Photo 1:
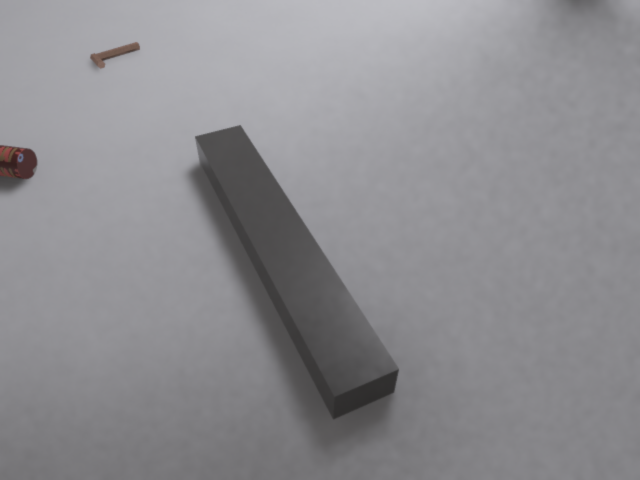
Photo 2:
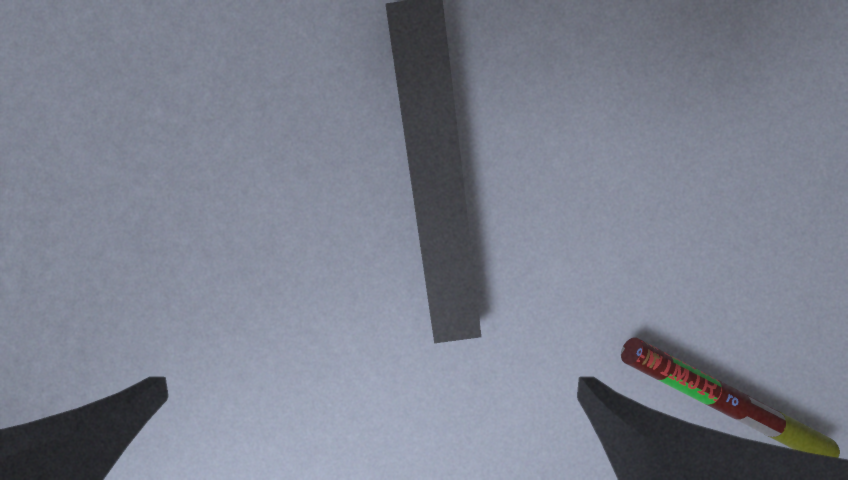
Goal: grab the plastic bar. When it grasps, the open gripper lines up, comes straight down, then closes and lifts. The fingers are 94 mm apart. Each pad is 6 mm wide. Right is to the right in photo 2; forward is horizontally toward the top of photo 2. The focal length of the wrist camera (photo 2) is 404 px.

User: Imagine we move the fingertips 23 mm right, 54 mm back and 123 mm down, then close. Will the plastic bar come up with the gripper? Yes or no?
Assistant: No

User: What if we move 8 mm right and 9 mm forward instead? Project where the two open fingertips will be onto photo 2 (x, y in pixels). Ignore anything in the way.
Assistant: (197, 348) and (616, 349)

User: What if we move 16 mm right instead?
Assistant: (236, 386) and (644, 386)

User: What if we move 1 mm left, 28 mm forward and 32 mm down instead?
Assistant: (218, 235) and (540, 236)
